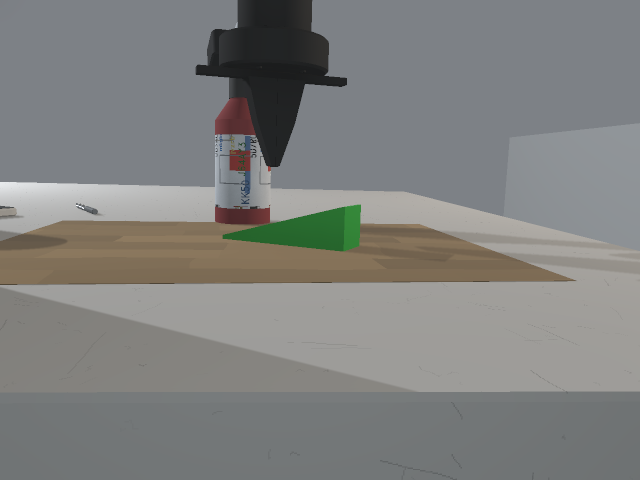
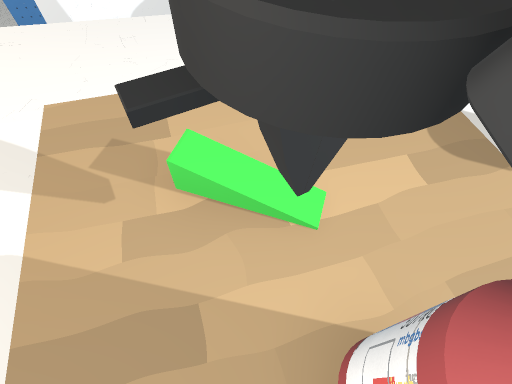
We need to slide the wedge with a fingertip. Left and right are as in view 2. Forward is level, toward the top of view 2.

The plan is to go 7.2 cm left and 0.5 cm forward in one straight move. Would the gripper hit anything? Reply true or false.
false
